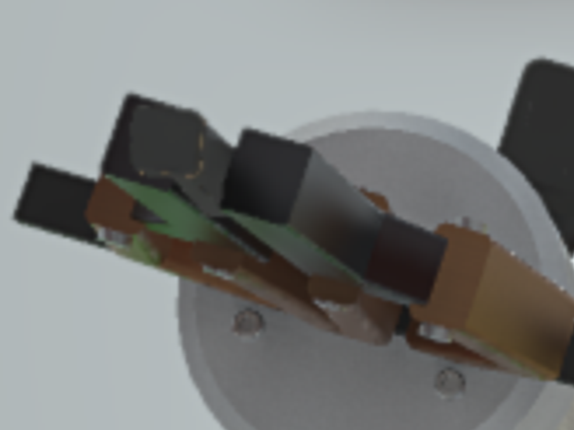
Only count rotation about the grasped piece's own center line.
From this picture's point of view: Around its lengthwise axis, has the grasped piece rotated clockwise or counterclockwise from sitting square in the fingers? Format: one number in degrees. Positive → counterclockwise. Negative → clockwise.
13
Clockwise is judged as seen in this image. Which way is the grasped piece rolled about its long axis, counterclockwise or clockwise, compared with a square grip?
Counterclockwise
